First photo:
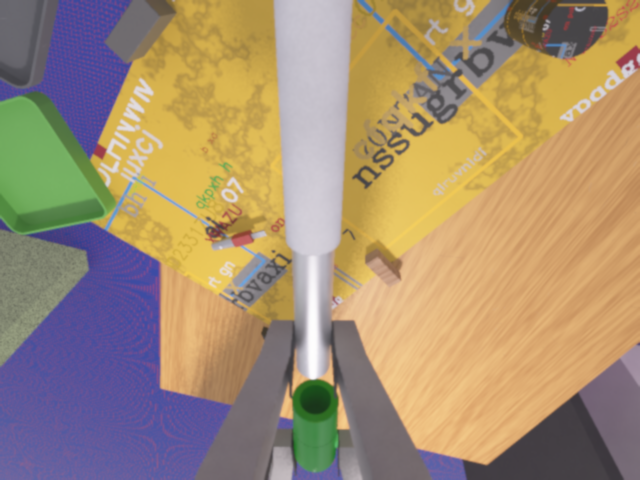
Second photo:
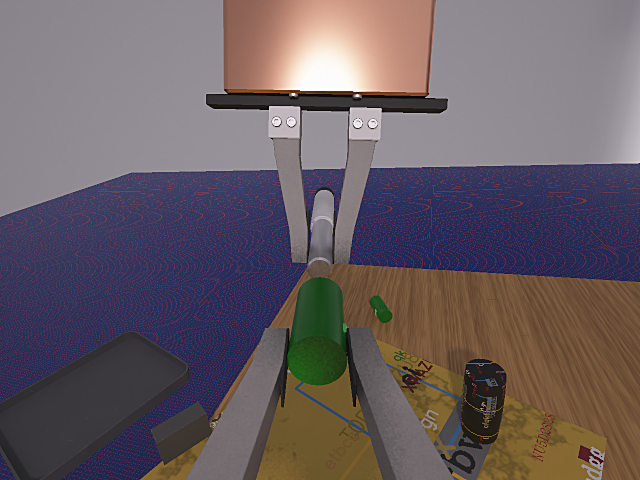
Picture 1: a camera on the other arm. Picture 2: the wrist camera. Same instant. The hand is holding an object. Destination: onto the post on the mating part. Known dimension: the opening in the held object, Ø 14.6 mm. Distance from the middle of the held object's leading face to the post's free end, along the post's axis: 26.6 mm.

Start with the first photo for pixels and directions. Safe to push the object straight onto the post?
Not yet. Shift the object 1 mm to the left and 1 mm toward the viewer. Then slide it straight on.
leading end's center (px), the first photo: (315, 399)
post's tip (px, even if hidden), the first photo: (313, 364)
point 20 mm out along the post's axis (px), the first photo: (313, 392)
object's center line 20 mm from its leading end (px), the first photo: (315, 423)
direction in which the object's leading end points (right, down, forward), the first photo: [0.00, -0.84, -0.54]
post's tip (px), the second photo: (319, 269)
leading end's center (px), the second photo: (320, 297)
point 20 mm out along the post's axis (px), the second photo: (318, 288)
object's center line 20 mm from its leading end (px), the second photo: (318, 321)
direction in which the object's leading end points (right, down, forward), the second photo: [0.04, -0.34, 0.94]
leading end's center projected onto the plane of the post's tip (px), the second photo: (321, 271)
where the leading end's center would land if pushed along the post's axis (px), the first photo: (315, 362)

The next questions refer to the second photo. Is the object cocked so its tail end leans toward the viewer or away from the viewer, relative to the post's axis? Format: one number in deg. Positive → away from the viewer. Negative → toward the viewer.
-1
